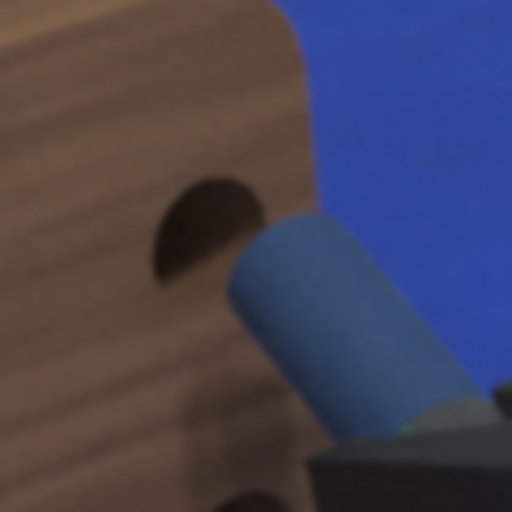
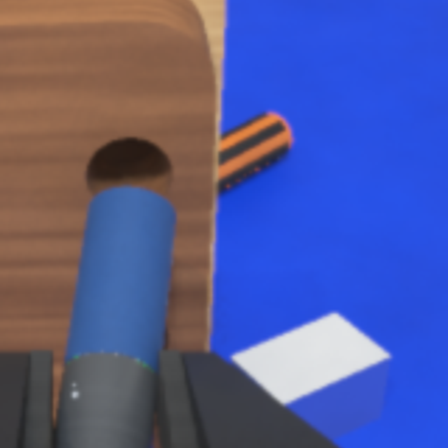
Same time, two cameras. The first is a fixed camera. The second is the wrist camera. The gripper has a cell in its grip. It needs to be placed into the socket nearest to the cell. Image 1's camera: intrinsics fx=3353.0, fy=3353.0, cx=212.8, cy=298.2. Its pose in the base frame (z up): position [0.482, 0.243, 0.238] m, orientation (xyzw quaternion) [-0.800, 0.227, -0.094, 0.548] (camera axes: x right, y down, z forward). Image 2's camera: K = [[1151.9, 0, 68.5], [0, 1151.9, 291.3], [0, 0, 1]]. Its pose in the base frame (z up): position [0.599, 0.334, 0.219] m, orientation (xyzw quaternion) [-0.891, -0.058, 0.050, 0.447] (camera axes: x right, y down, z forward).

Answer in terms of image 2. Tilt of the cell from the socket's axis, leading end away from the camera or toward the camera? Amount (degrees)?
20 degrees toward
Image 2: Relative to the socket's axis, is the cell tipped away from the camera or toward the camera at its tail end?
away
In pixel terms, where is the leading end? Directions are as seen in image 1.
(286, 266)
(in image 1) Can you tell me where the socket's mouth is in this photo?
(210, 245)
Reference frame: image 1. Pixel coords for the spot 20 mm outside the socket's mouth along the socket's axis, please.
(373, 313)
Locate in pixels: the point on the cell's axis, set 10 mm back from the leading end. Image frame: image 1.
(352, 348)
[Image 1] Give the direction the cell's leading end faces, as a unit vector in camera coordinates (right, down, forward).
[-0.47, -0.60, 0.65]
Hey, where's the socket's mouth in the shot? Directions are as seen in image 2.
(129, 175)
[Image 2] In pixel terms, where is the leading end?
(132, 211)
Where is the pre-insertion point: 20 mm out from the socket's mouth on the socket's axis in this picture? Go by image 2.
(135, 268)
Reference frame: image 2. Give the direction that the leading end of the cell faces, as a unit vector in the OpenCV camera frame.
[0.13, -0.84, 0.53]
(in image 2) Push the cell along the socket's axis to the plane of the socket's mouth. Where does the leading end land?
(129, 169)
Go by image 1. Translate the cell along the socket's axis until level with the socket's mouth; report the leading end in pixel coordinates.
(209, 234)
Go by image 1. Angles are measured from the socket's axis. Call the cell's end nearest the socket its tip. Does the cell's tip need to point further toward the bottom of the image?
Yes
